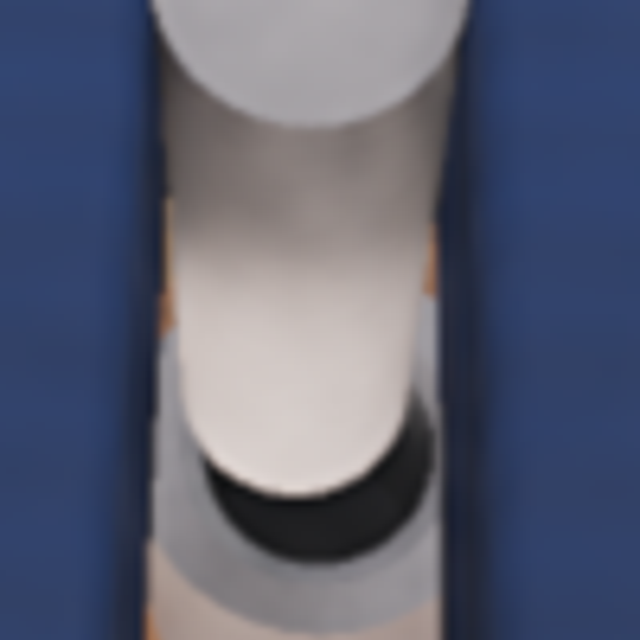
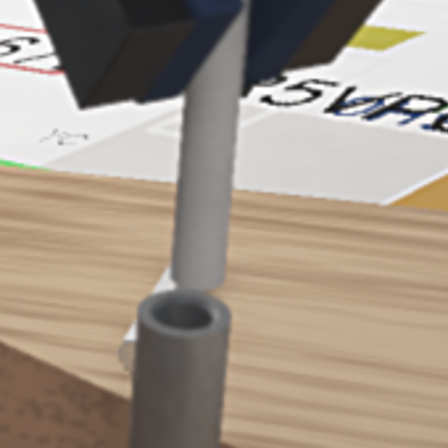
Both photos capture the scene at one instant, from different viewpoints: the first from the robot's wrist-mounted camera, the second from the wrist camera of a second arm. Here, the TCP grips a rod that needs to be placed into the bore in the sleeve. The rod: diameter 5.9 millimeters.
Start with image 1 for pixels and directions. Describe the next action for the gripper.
Move the rod 0.7 mm right and 0.9 mm toward the bottom of the picture. Then push it straight in.
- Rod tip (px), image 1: (294, 380)
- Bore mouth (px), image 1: (318, 445)
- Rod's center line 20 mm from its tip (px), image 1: (301, 213)
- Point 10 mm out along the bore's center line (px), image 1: (323, 376)
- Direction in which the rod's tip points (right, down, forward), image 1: [0.05, 0.30, 0.95]
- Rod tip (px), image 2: (197, 277)
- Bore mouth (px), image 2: (184, 312)
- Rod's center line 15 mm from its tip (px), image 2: (207, 151)
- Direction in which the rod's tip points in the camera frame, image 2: [-0.10, 0.91, 0.40]
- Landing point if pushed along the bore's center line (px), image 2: (194, 315)
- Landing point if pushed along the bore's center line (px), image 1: (293, 412)
